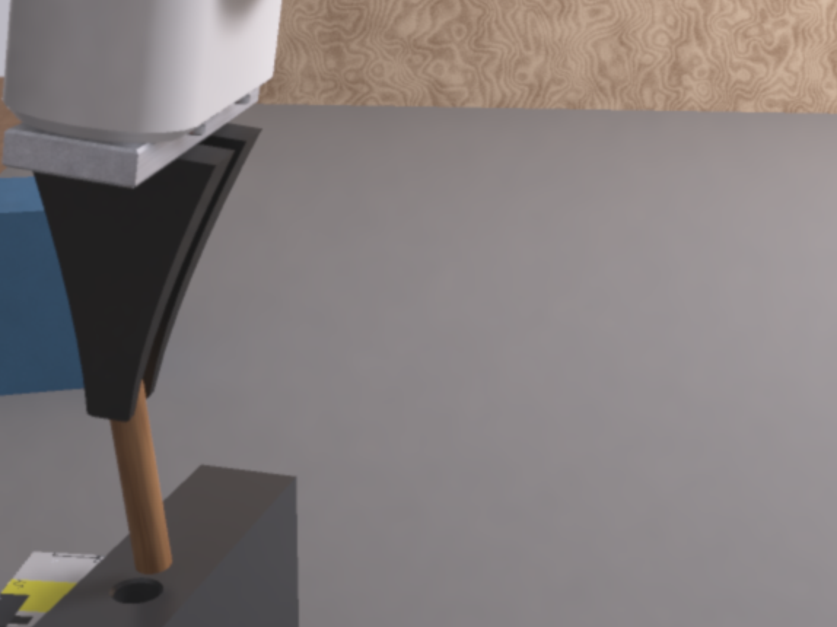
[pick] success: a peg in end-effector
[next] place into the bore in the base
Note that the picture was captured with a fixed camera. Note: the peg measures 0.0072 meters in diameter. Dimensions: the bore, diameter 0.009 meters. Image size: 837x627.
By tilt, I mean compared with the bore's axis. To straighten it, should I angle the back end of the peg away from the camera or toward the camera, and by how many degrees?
Away from the camera, 7 degrees
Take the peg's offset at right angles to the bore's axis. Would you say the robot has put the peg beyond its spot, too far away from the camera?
Yes
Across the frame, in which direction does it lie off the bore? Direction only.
right
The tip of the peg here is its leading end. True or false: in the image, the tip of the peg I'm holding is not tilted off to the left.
True
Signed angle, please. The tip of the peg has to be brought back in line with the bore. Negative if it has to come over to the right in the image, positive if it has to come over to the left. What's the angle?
6°
